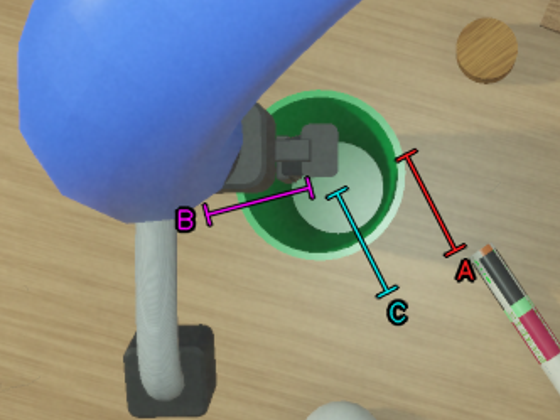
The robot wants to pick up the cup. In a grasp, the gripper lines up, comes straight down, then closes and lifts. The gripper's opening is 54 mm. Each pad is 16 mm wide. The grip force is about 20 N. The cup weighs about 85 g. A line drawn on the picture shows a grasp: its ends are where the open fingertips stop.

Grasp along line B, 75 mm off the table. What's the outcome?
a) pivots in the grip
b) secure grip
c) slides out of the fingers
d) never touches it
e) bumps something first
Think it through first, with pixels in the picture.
Open fingertips: [207, 214] and [309, 187]
Way in: clear.
The fingers overlap it by 39 mm from their tips.
Width at the pads: 8 mm
Once gripped, the pads press on it about 5° from head-on.
Weight: about 85 g
Center of mass: [330, 182], 37 mm horizontally from the middle of where it's gripped
The pads can hold that.
Answer: b
